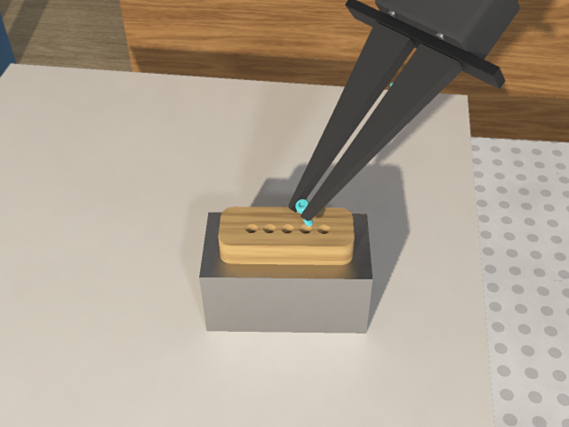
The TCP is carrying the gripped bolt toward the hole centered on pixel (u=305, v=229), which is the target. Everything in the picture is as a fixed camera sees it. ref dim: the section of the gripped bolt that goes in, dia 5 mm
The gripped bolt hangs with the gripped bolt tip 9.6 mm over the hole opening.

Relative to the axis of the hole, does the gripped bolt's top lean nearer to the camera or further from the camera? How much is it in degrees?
Nearer, 12°

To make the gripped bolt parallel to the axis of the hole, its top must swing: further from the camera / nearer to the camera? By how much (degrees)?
Further, 12°

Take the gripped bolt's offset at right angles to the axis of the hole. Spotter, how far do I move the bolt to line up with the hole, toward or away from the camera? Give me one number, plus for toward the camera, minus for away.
-4.3 mm

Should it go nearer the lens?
No

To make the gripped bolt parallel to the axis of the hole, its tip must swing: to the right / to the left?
Left

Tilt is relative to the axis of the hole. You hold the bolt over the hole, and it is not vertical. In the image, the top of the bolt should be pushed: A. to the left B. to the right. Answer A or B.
B
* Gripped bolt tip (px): [309, 222]
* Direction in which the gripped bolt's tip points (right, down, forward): [0.24, 0.54, 0.81]
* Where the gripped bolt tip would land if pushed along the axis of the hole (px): [308, 234]
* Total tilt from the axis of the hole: 17°
